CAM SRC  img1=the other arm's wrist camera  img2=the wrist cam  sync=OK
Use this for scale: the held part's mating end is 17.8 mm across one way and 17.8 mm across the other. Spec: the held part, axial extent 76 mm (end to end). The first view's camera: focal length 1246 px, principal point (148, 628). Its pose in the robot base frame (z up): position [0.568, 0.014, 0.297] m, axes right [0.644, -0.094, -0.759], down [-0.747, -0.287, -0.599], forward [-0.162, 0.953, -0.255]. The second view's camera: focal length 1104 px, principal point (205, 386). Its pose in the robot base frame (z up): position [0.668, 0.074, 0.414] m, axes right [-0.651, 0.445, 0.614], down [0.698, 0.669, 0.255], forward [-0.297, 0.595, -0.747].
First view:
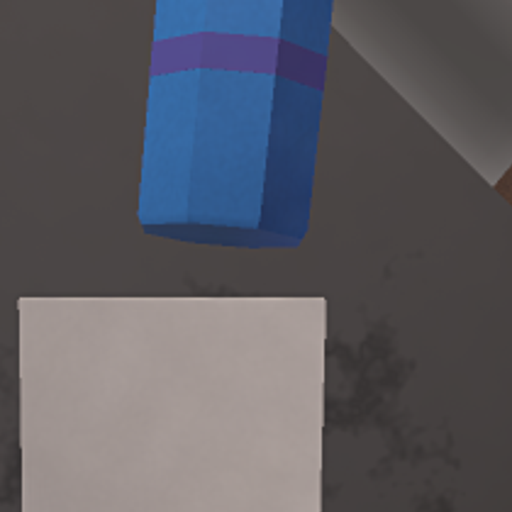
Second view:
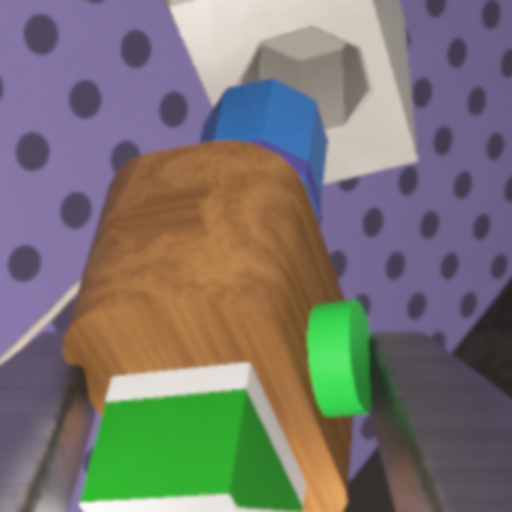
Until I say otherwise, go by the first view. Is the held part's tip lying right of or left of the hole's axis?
Right

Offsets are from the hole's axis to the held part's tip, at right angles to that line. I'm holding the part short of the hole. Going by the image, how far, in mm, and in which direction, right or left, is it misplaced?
6.1 mm, right

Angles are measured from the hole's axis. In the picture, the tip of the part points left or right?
left
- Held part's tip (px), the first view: (221, 236)
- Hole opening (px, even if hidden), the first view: (164, 311)
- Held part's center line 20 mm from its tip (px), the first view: (241, 37)
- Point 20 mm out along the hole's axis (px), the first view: (165, 115)
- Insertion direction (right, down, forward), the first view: [0.00, 0.98, 0.19]
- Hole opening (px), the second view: (305, 86)
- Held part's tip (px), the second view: (266, 127)
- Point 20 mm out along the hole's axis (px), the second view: (304, 168)
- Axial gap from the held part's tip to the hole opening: 7.8 mm
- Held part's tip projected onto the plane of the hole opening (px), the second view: (268, 97)
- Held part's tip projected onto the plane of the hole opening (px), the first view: (220, 311)
